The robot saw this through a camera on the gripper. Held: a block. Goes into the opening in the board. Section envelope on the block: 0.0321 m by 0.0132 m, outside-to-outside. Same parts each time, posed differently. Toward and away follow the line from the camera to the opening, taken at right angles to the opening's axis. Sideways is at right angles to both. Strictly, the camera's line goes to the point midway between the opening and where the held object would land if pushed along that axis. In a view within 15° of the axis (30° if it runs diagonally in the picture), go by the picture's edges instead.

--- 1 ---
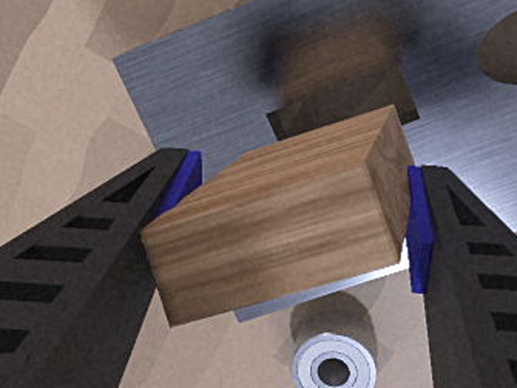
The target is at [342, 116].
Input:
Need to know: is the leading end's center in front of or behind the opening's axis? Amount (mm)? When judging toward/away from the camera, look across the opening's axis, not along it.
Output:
behind, 3 mm

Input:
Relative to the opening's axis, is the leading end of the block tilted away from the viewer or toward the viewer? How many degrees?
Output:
away, 7°
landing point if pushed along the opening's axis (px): [337, 129]
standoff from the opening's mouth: 16 mm

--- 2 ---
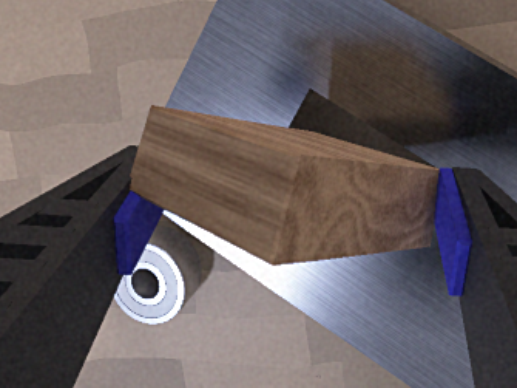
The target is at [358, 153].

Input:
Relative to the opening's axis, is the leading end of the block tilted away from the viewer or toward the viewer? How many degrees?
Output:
away, 9°
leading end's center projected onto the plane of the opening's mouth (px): [378, 160]
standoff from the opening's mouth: 12 mm

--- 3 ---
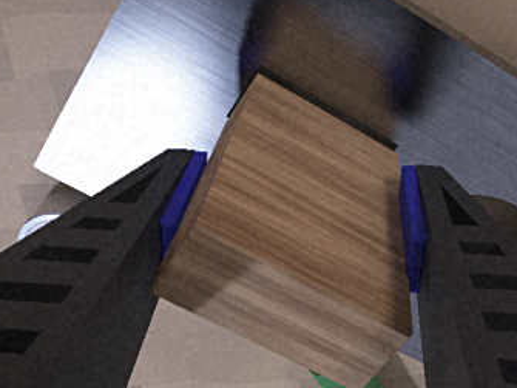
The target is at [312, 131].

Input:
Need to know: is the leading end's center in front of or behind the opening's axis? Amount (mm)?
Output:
0 mm

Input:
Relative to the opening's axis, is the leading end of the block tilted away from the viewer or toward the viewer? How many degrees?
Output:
0°
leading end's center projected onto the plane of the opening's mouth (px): [313, 131]
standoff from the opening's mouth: 2 mm

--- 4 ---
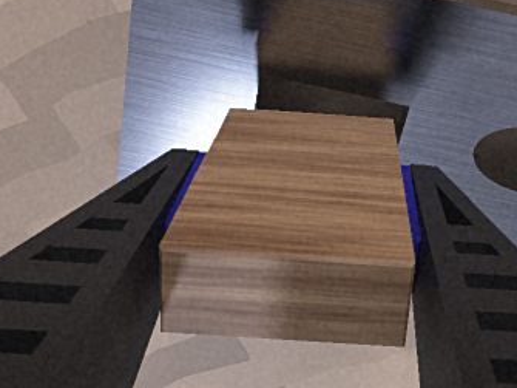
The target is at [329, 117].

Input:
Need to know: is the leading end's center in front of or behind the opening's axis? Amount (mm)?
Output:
0 mm

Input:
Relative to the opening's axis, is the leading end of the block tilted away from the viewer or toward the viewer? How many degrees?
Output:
away, 7°
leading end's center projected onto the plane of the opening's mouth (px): [315, 114]
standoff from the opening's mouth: 11 mm

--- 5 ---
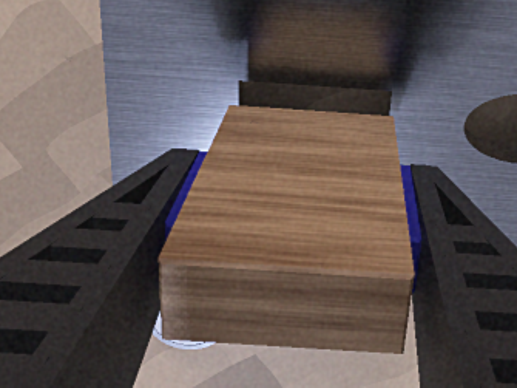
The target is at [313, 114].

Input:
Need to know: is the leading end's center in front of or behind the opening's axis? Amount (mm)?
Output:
0 mm

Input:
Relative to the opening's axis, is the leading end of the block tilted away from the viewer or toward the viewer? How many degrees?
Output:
0°
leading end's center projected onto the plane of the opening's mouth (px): [313, 114]
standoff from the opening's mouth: 10 mm

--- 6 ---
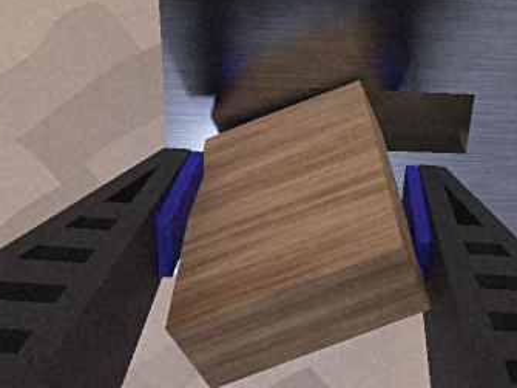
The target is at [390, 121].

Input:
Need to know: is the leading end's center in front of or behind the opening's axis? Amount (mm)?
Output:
behind, 1 mm

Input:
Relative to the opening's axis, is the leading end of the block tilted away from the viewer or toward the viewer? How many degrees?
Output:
toward, 3°
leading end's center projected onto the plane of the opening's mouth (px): [295, 130]
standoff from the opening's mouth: 2 mm

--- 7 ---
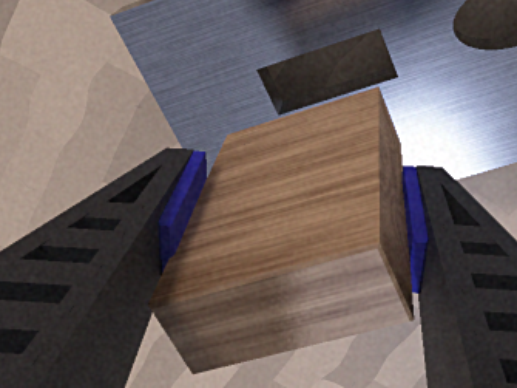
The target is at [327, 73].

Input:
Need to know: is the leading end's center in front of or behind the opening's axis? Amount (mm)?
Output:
0 mm

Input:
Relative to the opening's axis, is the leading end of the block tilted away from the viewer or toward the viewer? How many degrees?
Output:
0°
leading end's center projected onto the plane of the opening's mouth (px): [327, 72]
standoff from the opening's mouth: 29 mm

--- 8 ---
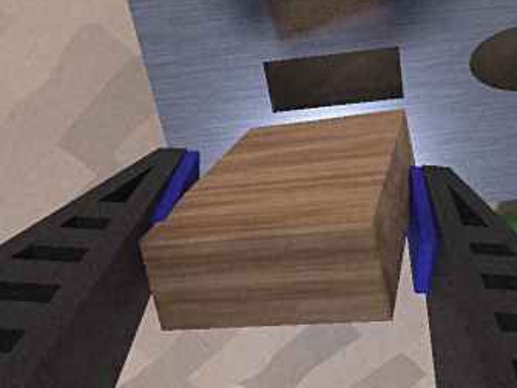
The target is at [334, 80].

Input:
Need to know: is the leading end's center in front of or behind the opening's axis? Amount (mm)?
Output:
behind, 2 mm

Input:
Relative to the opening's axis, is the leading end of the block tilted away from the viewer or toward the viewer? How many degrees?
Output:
away, 8°
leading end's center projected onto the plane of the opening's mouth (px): [336, 89]
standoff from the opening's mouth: 26 mm
